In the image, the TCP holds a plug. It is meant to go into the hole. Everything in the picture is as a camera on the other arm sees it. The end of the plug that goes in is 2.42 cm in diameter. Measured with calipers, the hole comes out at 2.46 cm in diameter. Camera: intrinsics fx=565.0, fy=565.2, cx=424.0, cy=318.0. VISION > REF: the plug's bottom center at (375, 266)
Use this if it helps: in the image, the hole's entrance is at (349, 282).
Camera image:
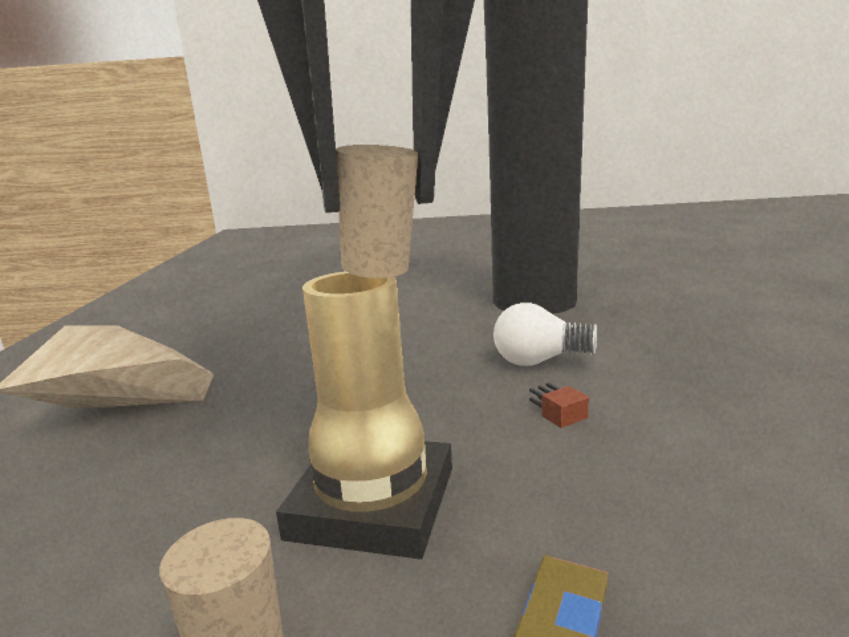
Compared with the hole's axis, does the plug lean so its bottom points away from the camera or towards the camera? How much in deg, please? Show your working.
If it were straight, the plug would be seen about 76° from end-on
It's seen about 70° from end-on
Its tail end leans 76 - 70 = 6° towards the camera, so its bottom points away from the camera
Answer: Away, 6°
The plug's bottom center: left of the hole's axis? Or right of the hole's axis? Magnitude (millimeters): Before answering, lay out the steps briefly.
Bottom at (375, 266), hole at (349, 282)
Gap along the axis ≈ 2.6 mm
Pushed straight in, it lands at (375, 273)
Its miss has a component of 26.8 px right
Scale that way ≈ 3.01 px/mm
Offset = 26.8 / 3.01 = 8.9 mm
Answer: Right, 8.9 mm
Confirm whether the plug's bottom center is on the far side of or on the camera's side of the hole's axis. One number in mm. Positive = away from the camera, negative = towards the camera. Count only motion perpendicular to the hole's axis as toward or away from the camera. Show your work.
Bottom at (375, 266), hole at (349, 282)
Gap along the axis ≈ 2.6 mm
Pushed straight in, it lands at (375, 273)
Its miss has a component of 6.7 px away from the camera
Scale that way ≈ 0.78 px/mm
Offset = 6.7 / 0.78 = 8.6 mm
Answer: 8.6
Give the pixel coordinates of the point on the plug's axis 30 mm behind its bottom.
(376, 176)
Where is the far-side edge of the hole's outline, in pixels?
(349, 273)
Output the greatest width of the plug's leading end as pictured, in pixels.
67 px
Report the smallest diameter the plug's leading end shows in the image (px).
23 px
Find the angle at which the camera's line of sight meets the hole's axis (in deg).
75°
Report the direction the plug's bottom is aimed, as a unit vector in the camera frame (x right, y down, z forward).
[-0.05, 0.91, 0.42]
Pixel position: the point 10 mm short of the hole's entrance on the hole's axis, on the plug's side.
(346, 252)
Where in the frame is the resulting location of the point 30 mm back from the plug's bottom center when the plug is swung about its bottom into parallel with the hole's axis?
(366, 175)
